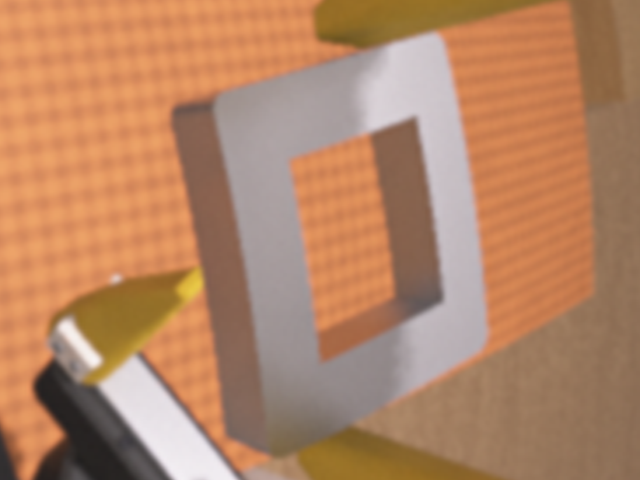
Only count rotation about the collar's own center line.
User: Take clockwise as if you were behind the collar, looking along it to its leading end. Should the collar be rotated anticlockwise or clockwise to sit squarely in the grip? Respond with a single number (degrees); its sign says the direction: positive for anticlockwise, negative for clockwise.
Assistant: -16
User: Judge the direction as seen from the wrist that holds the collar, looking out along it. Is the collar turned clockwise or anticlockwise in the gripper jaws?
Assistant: Anticlockwise
